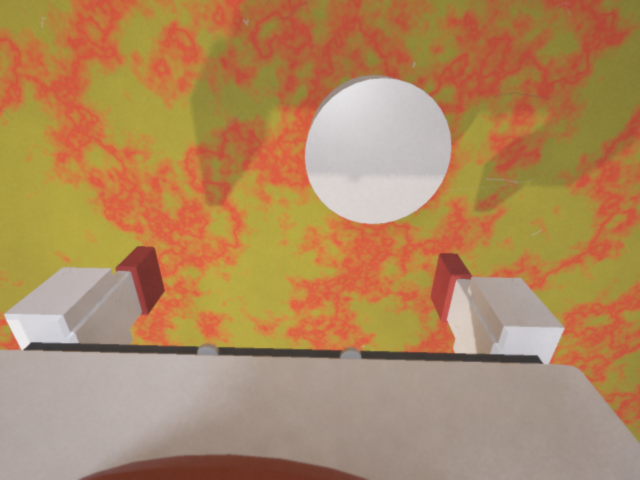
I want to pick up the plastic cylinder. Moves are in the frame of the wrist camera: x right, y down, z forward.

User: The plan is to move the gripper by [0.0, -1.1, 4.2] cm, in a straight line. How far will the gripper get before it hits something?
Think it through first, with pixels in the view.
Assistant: Path of the gripper's tip: [296, 272] to [303, 243]
Height above the table: 3.3 cm to -0.9 cm
After 3.5 cm, a finger hits the table at [415, 233].
Answer: About 3.5 cm

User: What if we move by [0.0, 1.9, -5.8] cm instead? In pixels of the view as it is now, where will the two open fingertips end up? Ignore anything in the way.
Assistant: [38, 380] and [523, 393]

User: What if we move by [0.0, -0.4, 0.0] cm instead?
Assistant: [160, 259] and [434, 266]

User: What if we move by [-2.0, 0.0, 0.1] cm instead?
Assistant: [109, 269] and [380, 275]

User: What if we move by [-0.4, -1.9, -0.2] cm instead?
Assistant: [146, 220] and [424, 226]

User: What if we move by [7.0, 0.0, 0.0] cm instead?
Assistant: [344, 269] and [619, 276]

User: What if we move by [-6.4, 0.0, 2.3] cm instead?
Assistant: [42, 264] and [274, 269]

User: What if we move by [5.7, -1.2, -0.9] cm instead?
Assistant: [308, 239] and [602, 245]
